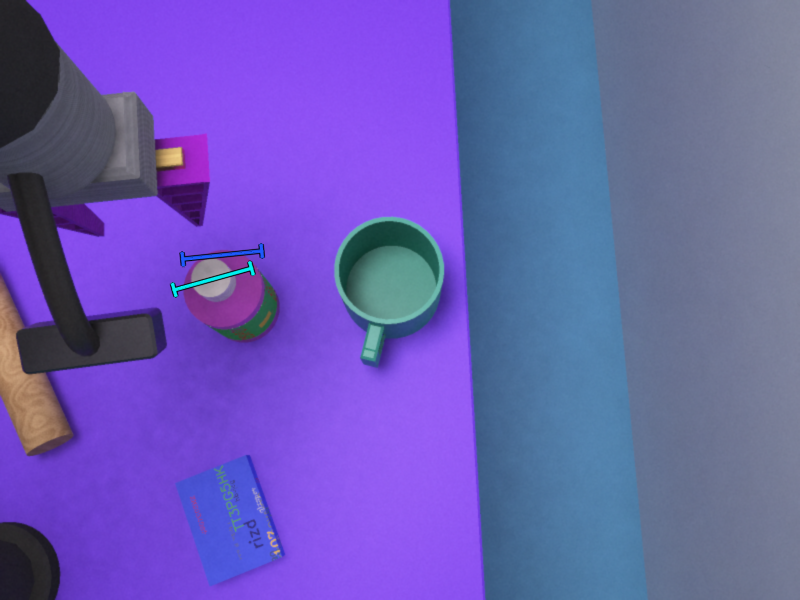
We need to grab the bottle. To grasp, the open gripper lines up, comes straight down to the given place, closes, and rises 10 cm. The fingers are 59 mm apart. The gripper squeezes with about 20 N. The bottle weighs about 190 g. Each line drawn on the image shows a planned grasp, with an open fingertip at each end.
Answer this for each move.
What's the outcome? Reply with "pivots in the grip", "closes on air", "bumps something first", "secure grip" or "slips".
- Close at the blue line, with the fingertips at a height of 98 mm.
slips
